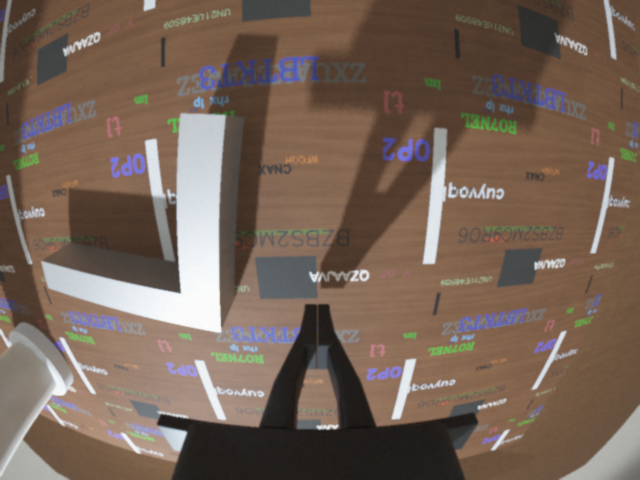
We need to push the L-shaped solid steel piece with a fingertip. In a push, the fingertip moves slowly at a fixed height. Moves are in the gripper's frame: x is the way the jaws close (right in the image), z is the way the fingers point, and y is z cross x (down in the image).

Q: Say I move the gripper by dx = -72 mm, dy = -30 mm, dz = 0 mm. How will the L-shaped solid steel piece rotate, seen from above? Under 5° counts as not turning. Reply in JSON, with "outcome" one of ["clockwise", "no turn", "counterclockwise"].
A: {"outcome": "no turn"}

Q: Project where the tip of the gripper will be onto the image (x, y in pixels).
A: [185, 267]
